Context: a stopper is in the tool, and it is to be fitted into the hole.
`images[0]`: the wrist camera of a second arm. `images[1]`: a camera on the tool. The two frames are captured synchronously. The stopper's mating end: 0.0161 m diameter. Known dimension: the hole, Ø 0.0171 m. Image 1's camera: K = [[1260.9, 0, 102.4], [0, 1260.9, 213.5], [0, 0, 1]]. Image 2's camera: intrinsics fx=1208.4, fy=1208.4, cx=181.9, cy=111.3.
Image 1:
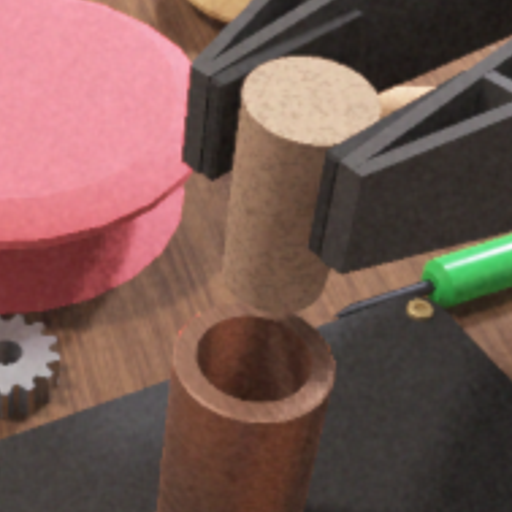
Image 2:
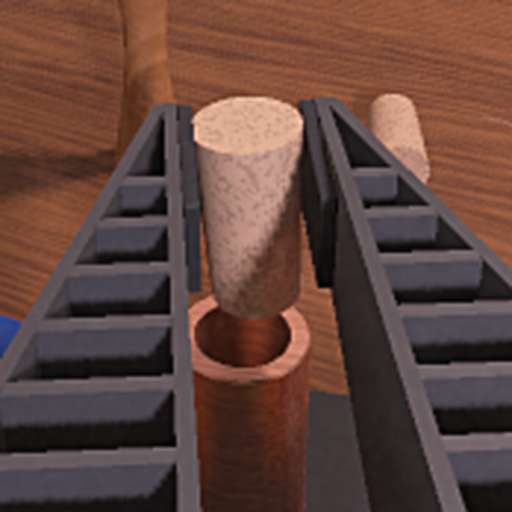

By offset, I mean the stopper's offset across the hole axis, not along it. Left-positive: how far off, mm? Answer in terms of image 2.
-2 mm

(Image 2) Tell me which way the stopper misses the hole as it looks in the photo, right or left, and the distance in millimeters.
Right, 2 millimeters

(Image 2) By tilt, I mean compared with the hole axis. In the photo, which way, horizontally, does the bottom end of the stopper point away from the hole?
Right

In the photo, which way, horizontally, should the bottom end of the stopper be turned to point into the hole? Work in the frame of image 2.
Left

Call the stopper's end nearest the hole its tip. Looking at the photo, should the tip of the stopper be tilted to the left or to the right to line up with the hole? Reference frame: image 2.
To the left.

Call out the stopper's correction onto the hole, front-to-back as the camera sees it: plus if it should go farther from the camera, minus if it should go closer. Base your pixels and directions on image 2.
+4 mm
